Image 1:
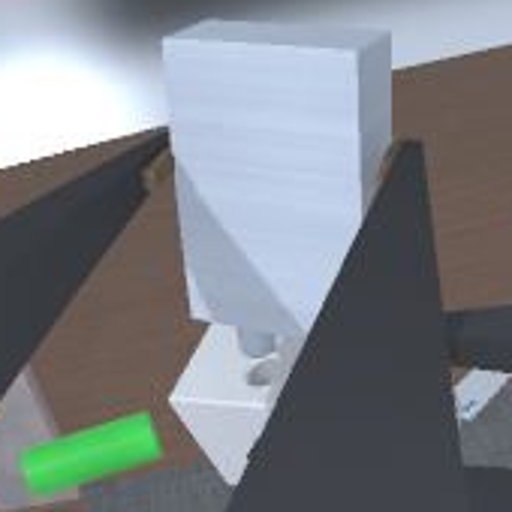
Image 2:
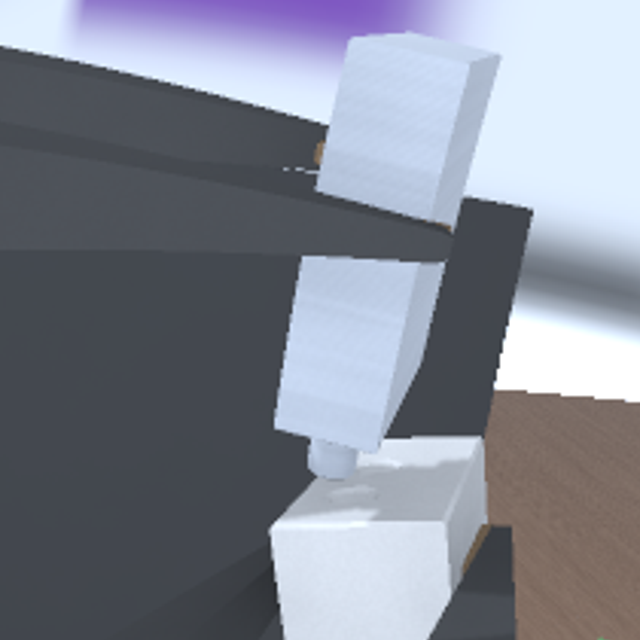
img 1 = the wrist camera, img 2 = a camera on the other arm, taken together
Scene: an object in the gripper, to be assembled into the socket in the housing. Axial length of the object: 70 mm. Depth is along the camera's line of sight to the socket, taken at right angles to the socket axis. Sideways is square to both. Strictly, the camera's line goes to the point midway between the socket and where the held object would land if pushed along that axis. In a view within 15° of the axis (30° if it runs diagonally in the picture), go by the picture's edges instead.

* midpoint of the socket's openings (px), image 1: (299, 371)
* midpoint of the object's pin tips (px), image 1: (296, 357)
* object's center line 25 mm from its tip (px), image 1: (288, 253)
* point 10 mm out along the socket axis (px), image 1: (282, 341)
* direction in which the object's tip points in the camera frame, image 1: [-0.01, 0.93, 0.38]
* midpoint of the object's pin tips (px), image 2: (344, 444)
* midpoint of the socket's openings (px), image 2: (364, 479)
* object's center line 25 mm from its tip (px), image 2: (370, 314)
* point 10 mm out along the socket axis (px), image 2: (360, 426)
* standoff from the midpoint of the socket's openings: 7.5 mm
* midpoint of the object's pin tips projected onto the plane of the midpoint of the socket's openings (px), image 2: (347, 485)
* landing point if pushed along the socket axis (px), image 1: (309, 380)
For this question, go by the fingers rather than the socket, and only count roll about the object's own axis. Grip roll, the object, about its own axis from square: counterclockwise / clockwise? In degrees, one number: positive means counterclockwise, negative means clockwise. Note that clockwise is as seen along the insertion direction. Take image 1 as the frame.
-12.0
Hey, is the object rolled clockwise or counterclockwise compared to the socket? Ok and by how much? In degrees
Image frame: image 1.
0.4 degrees counterclockwise
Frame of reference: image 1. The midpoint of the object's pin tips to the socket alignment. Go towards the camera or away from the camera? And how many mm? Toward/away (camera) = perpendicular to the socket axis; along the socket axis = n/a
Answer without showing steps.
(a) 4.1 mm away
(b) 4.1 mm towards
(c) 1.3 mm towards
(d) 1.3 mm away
a
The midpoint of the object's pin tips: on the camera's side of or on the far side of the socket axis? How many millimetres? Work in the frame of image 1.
4.1 mm to the camera's side
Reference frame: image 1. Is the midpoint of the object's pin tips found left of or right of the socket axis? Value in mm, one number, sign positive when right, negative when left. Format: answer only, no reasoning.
1.0
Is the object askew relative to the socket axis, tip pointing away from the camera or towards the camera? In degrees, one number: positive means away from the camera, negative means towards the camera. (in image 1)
-5.3
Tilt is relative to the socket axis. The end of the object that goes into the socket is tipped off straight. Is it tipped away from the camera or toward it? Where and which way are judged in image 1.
toward
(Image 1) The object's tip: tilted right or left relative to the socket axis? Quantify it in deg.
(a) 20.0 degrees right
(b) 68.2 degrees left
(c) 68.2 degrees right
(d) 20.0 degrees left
d
